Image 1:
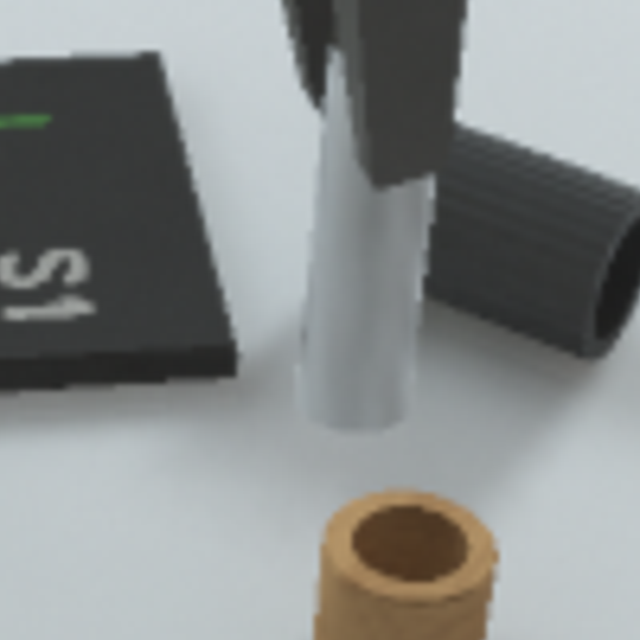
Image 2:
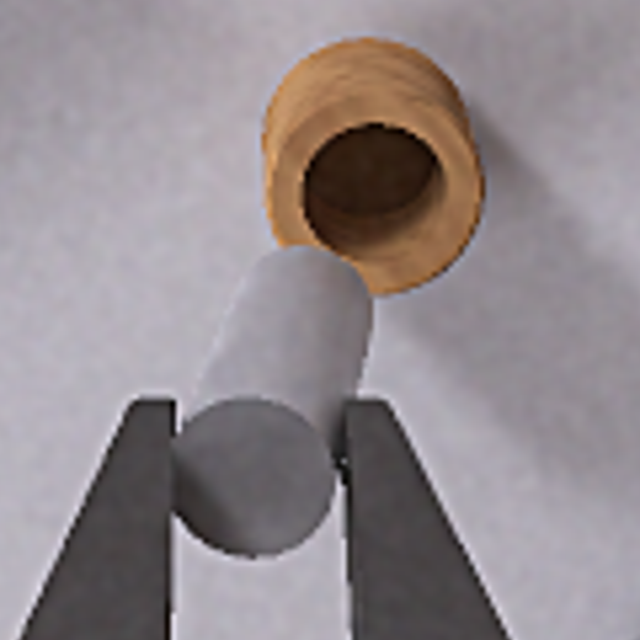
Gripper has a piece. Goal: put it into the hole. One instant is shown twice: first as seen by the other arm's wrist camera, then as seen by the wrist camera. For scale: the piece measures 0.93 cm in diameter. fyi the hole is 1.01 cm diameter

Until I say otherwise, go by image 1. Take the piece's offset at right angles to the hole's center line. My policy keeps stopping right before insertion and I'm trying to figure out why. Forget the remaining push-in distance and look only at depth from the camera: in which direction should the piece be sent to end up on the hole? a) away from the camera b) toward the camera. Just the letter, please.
b

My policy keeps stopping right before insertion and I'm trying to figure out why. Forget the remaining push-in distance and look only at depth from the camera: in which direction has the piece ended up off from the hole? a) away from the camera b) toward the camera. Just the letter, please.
a

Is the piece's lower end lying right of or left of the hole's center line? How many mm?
6.2 mm left

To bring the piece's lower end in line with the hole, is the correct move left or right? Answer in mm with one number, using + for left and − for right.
-6.2

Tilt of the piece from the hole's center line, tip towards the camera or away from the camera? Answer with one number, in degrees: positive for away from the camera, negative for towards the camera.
-7
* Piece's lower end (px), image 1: (351, 404)
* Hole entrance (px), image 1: (410, 543)
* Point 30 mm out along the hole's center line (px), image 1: (447, 252)
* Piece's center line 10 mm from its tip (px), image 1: (363, 298)
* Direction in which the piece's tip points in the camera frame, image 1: [-0.09, 0.75, 0.65]
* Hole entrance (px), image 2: (374, 194)
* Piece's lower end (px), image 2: (303, 314)
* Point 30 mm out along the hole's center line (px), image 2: (399, 347)
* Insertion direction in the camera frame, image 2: [0.00, -0.31, 0.95]
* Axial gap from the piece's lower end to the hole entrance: 12.1 mm
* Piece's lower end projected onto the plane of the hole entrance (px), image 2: (298, 254)
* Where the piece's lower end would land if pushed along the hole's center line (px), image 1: (340, 515)

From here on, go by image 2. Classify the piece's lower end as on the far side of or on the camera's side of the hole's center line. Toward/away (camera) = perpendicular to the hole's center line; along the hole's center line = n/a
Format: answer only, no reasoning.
Far side
